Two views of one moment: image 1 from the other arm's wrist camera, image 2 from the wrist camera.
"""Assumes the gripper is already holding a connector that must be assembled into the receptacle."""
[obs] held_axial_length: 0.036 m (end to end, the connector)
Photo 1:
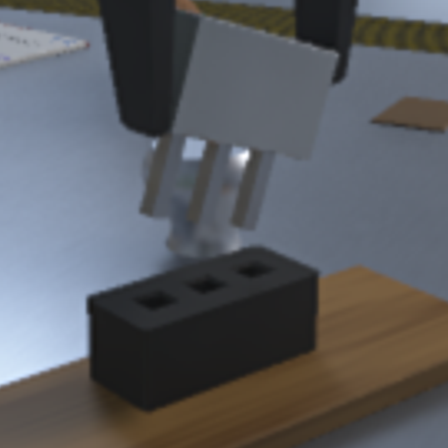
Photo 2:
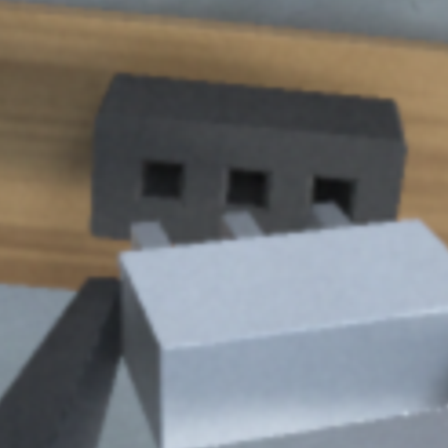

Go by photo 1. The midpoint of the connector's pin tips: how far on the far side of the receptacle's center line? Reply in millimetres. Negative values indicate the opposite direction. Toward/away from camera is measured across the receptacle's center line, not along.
-0.2
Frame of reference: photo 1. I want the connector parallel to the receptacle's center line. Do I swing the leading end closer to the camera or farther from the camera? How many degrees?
farther, 13°
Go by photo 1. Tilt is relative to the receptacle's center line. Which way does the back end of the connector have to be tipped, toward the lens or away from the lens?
Toward the lens
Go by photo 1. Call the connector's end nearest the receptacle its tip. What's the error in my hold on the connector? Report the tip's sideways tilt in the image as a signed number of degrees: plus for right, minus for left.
-14°
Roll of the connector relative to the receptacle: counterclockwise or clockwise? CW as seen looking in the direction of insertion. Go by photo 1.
counterclockwise
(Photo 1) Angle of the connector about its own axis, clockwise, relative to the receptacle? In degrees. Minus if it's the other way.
-3
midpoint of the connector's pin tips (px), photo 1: (198, 222)
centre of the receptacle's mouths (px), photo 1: (205, 284)
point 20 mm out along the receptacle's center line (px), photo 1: (205, 184)
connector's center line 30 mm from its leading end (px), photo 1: (239, 63)
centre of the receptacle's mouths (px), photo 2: (245, 190)
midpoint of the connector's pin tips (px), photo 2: (234, 225)
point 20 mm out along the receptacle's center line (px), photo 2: (239, 256)
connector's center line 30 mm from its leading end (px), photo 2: (312, 345)
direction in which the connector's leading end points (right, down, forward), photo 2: [-0.31, -0.38, 0.87]
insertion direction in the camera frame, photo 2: [0.02, -0.39, 0.92]
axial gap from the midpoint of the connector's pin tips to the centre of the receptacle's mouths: 12.6 mm
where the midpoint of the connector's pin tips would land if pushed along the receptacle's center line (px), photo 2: (238, 185)
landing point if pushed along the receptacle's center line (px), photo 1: (198, 284)
